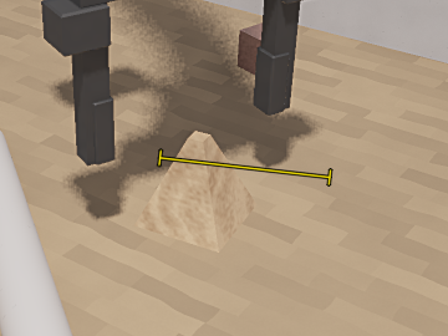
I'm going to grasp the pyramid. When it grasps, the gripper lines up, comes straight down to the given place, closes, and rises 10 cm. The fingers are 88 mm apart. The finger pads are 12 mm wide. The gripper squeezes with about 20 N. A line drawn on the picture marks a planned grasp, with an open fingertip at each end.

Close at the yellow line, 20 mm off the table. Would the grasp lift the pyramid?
No.
